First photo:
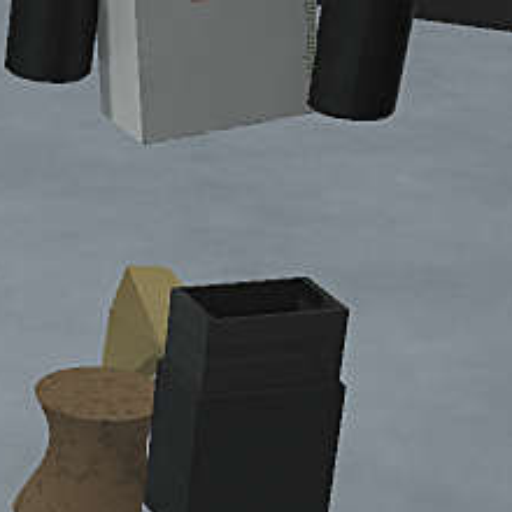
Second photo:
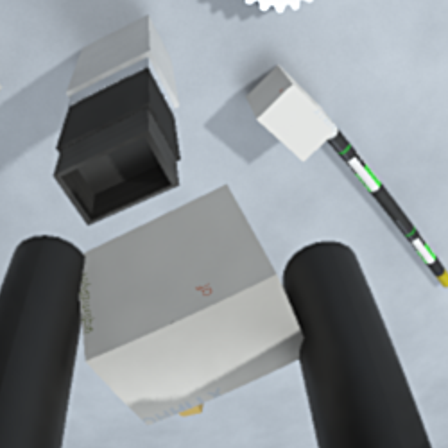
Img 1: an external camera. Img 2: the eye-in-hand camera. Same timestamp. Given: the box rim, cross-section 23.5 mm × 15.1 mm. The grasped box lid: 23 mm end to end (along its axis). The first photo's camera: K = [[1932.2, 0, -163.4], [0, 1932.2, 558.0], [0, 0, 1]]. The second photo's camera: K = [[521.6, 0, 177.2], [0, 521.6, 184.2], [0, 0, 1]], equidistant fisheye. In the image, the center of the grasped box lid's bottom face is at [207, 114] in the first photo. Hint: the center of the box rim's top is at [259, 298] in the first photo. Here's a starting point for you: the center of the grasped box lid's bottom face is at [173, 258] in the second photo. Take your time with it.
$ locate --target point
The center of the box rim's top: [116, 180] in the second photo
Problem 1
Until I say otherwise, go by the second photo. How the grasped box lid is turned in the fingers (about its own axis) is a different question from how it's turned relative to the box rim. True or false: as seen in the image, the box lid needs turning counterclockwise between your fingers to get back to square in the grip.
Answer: False
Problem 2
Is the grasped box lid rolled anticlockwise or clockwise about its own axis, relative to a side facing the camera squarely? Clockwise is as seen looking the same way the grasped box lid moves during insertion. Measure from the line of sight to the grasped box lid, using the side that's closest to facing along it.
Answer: anticlockwise
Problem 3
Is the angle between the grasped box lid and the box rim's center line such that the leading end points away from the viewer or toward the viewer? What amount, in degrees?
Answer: away, 1 degree
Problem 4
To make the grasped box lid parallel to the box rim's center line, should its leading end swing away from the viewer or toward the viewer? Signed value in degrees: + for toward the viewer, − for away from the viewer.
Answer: +1
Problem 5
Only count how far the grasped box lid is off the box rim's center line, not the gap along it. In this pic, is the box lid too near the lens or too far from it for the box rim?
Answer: Too near
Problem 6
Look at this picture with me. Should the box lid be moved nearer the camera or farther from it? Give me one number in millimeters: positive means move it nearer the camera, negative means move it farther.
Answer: -2 mm
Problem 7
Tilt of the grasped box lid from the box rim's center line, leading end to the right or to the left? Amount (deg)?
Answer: left, 8 degrees
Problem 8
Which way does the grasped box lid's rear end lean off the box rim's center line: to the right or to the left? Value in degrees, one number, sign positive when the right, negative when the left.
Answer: +8
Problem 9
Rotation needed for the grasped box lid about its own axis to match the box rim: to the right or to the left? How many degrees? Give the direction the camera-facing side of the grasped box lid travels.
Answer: left, 2 degrees
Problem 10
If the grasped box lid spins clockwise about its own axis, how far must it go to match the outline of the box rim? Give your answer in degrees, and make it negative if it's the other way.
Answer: -2
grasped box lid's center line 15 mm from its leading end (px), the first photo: [203, 13]
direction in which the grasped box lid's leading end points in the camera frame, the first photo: [0.13, 0.88, 0.47]
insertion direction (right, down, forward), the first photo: [-0.01, 0.88, 0.48]
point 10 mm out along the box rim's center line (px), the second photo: [114, 206]
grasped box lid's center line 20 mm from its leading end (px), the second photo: [200, 343]
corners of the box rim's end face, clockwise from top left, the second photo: [52, 175], [148, 130], [179, 185], [87, 226]
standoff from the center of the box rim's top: 29 mm
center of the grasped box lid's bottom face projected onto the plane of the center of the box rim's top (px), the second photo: [165, 174]
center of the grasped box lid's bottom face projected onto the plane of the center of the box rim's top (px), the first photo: [189, 295]
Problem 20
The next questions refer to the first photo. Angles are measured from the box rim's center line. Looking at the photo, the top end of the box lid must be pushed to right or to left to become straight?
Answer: right
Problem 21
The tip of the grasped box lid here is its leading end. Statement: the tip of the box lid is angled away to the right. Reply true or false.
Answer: true
